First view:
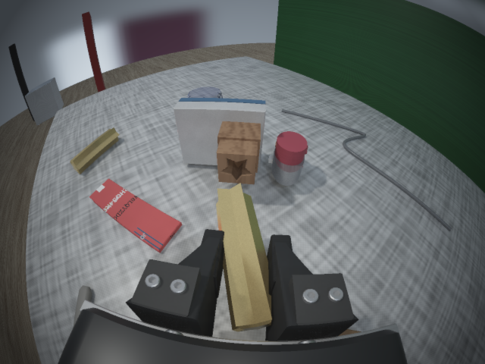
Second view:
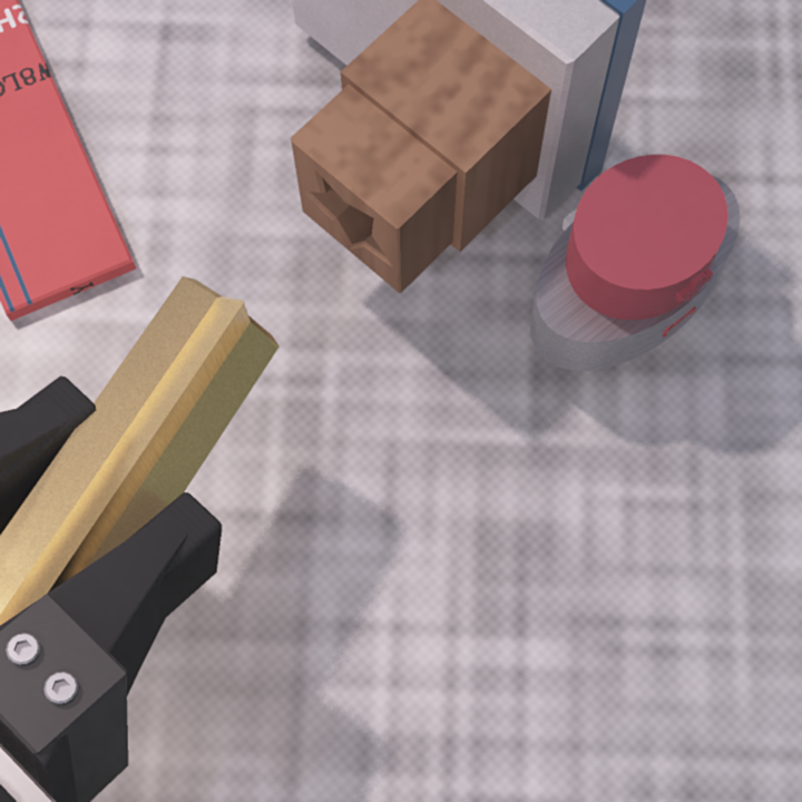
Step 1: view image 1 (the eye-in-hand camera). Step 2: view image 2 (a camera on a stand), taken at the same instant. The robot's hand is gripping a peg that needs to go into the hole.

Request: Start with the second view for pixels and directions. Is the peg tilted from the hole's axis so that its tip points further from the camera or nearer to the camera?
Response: Further
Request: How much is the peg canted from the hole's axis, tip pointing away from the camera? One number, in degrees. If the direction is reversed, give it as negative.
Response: 8
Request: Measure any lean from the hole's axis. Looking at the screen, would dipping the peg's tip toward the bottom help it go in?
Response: Yes
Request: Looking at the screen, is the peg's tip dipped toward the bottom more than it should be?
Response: No
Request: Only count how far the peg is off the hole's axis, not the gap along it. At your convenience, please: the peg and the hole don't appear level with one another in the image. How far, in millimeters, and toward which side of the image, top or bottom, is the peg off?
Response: Toward the top, 2.8 mm
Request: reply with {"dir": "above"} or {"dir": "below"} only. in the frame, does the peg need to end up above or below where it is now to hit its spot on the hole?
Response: {"dir": "below"}
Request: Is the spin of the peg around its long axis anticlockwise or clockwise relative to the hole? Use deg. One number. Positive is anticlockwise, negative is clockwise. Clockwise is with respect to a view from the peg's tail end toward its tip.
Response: 11
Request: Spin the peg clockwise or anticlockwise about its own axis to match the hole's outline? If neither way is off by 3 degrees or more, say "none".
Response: Clockwise
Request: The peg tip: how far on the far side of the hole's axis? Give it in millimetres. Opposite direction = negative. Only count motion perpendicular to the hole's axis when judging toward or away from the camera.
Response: -7.5
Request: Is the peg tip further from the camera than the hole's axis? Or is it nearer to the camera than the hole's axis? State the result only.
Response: Nearer
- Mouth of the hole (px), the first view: (236, 169)
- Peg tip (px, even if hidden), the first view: (231, 194)
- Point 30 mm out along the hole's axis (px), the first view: (231, 202)
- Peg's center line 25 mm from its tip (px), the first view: (238, 230)
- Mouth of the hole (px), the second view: (346, 219)
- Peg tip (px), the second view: (229, 310)
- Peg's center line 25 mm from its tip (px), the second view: (154, 422)
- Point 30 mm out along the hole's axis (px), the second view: (235, 325)
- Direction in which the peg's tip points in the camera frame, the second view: [0.49, -0.80, 0.34]
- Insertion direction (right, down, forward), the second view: [0.68, -0.69, 0.24]
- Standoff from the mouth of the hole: 30.3 mm
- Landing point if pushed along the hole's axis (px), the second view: (345, 200)
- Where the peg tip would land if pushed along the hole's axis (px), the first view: (236, 161)
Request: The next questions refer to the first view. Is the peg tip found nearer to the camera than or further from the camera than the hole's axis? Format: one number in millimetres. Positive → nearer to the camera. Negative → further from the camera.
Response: 7.9
